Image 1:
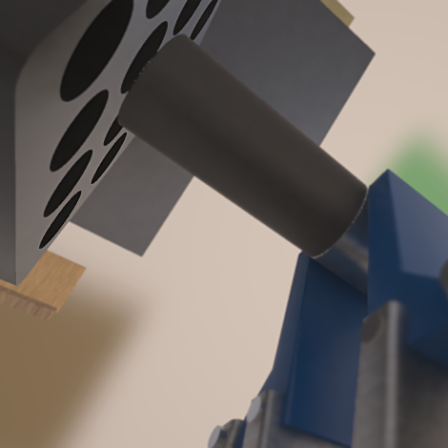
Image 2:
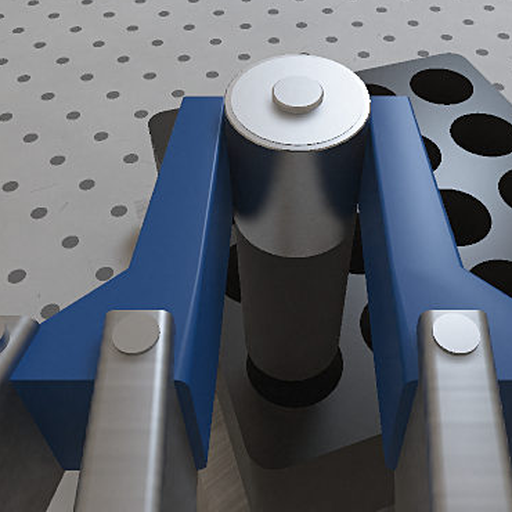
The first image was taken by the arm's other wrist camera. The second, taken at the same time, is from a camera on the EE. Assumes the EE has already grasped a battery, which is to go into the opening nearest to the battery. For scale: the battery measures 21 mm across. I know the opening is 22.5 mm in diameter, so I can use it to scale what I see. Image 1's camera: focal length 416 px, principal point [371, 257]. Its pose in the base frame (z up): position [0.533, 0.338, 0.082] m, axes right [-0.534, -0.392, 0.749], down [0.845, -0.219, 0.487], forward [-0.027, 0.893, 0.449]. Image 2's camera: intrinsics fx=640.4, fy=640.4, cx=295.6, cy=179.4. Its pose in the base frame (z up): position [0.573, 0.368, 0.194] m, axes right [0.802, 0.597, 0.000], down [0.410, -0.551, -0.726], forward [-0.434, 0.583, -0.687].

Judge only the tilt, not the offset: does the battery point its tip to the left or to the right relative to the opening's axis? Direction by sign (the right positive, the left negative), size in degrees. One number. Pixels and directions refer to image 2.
-1
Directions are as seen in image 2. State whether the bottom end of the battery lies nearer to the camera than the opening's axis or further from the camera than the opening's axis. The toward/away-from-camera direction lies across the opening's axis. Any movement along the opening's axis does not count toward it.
further
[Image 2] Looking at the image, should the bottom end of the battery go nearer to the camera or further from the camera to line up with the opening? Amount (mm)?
nearer, 1.0 mm
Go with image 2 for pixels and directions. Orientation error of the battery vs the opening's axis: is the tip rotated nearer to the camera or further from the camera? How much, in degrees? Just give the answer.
further, 5°
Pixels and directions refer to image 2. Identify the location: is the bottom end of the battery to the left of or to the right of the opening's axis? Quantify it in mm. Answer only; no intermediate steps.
left, 0.5 mm
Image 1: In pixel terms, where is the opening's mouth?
[98, 48]
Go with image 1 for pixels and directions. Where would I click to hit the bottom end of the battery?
[151, 78]
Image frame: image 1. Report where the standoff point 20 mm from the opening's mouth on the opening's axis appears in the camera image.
[203, 120]
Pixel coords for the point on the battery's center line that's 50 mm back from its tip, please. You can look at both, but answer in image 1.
[351, 230]
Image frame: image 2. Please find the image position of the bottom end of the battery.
[292, 337]
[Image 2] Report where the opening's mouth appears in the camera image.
[294, 362]
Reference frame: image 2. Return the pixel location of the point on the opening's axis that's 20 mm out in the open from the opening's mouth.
[294, 311]
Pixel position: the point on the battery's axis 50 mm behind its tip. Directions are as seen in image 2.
[295, 190]
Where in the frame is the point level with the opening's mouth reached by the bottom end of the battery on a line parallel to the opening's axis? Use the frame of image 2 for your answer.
[292, 358]
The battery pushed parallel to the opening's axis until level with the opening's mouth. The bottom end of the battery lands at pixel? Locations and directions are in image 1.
[102, 44]
